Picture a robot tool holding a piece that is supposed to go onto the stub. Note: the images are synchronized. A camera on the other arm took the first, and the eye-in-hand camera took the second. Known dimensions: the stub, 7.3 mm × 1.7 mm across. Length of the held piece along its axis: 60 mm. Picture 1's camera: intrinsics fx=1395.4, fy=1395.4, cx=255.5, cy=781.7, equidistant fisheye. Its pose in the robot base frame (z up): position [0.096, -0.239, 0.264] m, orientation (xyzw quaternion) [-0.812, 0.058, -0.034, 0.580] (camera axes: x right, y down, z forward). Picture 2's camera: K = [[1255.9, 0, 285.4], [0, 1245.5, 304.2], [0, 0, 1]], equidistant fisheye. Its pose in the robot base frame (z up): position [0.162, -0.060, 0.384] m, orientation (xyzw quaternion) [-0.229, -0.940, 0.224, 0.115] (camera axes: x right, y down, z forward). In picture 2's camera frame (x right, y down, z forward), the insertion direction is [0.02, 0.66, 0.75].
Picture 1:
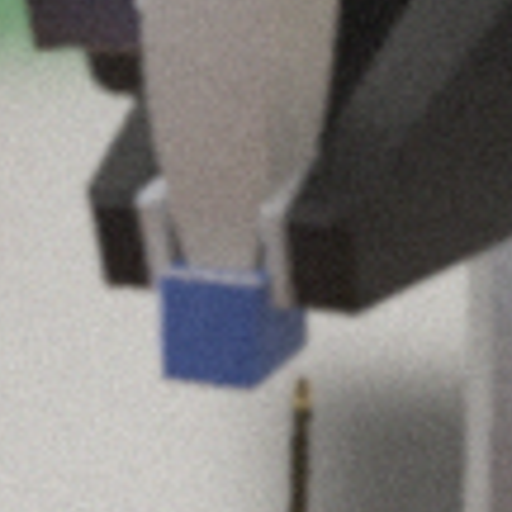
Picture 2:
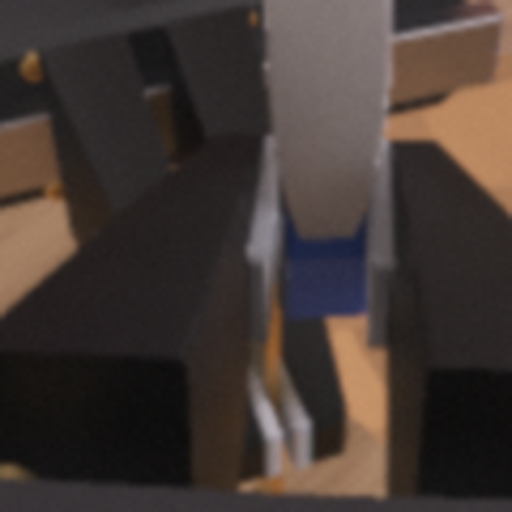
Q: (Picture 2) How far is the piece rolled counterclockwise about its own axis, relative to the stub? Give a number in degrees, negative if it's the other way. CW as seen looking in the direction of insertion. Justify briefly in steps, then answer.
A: Across its leading end, its midline runs from [286, 274] to [363, 271]
Matched to the stub, that would run from [288, 282] to [361, 263]
So it's rolled about 17° clockwise
Answer: -17
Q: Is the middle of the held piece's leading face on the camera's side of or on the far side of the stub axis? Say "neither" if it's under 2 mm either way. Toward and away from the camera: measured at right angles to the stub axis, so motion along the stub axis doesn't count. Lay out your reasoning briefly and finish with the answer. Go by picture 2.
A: Picture 2: leading end at [325, 273], stub at [260, 256]
Picture 1: leading end at [236, 363], stub at [303, 388]
Let g be the gap along the axis, d the offset away from picture 2's camera, and s the offset to the right in picture 2
s ≈ 7.5 mm
In picture 2 it looks -2.3 mm out along the axis: 0.69 g + 0.72 d - 0.03 s = -2.3
In picture 1 it looks 2.0 mm out along the axis: 0.95 g - 0.29 d + 0.1 s = 2.0
Solving: g = 0.3 mm, d = -3.2 mm
Answer: camera's side
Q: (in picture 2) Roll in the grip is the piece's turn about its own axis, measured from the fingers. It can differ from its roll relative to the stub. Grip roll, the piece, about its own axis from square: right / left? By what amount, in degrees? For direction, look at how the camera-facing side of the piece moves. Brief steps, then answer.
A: Across its leading end, its midline runs from [286, 274] to [363, 271]
Square in the fingers, that would run from [286, 272] to [364, 274]
So it's rolled about 5° right
Answer: right, 5°
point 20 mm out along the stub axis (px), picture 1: [311, 158]
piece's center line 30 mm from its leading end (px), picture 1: [242, 29]
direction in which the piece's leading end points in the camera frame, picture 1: [-0.02, 0.82, 0.58]
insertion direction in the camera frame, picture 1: [-0.02, 0.83, 0.56]
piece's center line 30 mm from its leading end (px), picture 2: [324, 62]
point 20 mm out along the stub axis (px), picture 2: [254, 126]
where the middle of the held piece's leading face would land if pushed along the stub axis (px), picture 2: [325, 275]
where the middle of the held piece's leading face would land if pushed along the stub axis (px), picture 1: [236, 367]
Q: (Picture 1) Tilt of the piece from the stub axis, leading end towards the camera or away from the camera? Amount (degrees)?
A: away, 1°
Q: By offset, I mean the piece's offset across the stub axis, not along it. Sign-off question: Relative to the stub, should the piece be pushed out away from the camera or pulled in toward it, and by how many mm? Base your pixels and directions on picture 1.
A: In toward the camera, 5.7 mm
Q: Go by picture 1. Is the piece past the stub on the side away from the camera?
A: Yes
